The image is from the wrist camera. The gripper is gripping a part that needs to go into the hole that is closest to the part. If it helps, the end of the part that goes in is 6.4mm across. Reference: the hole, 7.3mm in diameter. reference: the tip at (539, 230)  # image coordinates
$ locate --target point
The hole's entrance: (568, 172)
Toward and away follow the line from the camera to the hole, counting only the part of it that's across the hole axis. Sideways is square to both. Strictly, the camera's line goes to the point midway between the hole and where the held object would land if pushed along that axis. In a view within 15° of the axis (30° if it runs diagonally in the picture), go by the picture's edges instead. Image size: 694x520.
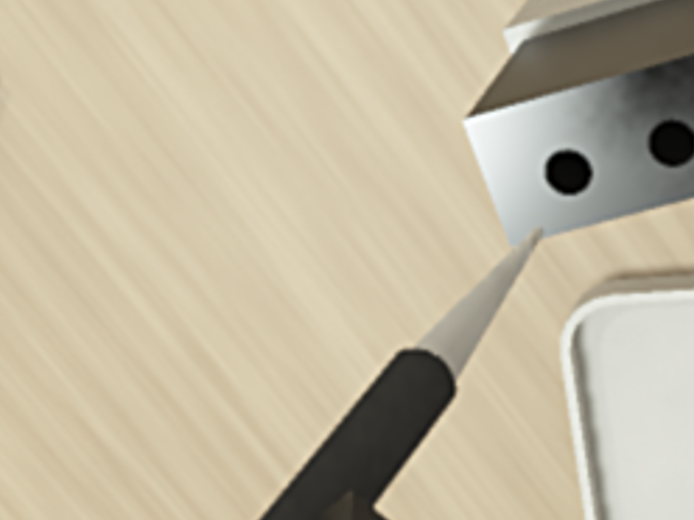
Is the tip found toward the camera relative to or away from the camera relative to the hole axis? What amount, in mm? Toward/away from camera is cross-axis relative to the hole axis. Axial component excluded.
3 mm toward

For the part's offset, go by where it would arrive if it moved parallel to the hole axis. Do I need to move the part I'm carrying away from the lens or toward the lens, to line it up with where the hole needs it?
I need to move it away from the lens.

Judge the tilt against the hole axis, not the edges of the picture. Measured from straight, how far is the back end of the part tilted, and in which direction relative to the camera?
18°, away from the camera

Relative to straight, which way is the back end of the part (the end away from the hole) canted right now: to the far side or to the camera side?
Far side
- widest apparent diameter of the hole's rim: 50 px
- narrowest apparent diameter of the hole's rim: 46 px
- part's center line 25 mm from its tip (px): (445, 350)
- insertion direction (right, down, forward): [0.14, -0.35, 0.93]
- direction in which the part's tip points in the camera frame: [0.40, -0.52, 0.75]
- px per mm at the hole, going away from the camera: 6.4
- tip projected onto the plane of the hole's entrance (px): (575, 152)
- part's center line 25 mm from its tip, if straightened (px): (501, 314)
